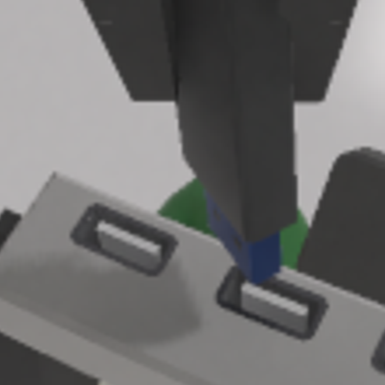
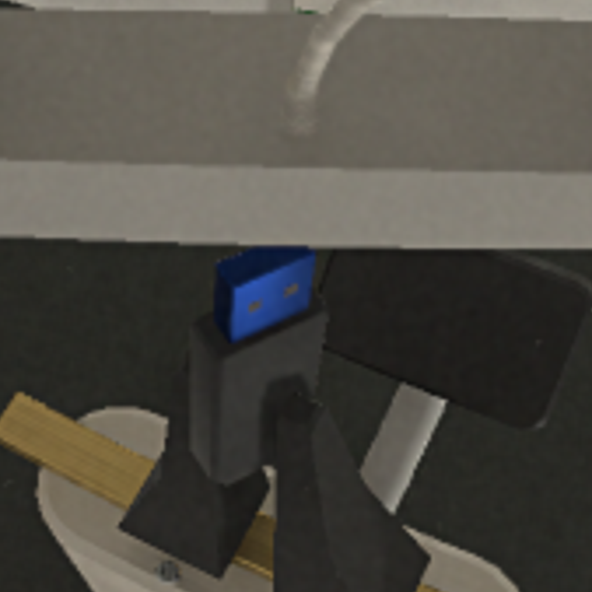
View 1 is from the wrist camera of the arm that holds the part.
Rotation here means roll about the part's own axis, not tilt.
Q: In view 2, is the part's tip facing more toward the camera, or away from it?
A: toward
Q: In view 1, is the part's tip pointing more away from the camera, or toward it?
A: away
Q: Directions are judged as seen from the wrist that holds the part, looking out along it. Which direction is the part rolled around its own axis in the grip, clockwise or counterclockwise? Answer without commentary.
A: counterclockwise
